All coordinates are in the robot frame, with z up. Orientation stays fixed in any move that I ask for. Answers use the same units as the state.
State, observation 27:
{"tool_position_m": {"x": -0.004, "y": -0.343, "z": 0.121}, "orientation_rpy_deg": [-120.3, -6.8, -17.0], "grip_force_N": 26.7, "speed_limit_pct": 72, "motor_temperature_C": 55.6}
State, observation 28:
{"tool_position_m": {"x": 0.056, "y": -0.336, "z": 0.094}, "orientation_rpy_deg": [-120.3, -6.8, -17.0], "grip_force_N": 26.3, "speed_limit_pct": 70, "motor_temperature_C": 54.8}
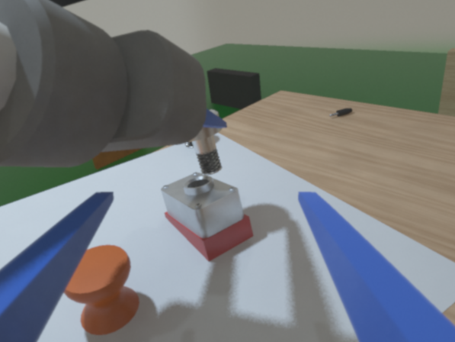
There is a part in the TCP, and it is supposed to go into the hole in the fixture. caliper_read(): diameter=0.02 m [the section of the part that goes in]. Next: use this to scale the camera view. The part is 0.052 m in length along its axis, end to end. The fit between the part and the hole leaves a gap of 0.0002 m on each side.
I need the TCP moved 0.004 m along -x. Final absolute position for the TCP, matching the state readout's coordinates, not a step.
{"x": 0.052, "y": -0.336, "z": 0.094}

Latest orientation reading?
[-120.3, -6.8, -17.0]

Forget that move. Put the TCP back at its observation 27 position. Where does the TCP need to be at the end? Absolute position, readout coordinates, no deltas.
{"x": -0.004, "y": -0.343, "z": 0.121}
